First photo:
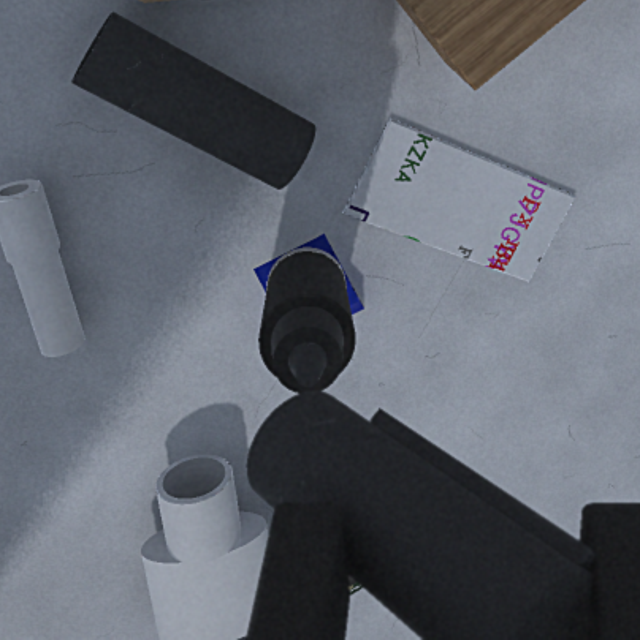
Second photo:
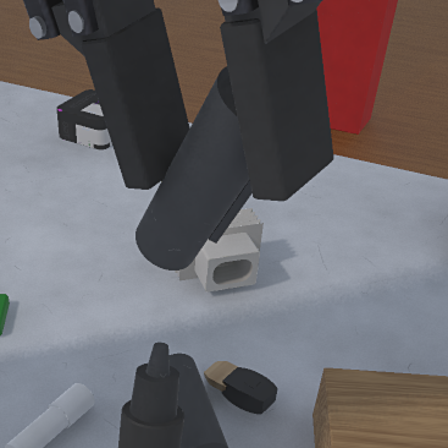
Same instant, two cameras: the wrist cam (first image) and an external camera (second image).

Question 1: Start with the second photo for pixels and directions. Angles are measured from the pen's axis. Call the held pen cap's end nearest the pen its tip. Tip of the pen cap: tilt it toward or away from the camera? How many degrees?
Toward, 33°
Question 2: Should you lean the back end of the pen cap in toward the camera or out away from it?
away
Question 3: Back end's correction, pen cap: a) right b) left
b
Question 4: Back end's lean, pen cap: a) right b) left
a
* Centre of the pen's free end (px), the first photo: [308, 375]
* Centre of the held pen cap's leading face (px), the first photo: [296, 444]
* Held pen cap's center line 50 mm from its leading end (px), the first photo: [523, 621]
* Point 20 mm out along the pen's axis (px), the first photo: [308, 411]
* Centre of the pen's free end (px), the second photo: [161, 345]
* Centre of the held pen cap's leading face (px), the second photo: [165, 243]
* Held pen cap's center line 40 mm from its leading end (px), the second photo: [226, 143]
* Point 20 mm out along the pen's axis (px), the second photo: [168, 284]
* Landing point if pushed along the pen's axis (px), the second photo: [154, 343]
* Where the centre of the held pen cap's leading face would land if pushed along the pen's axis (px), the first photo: [297, 381]
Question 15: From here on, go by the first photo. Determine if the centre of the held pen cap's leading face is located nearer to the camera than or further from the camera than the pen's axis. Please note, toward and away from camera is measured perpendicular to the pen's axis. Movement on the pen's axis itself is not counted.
Further
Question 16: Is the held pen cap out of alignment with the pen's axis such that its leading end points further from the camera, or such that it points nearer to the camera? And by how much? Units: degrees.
Nearer, 12°
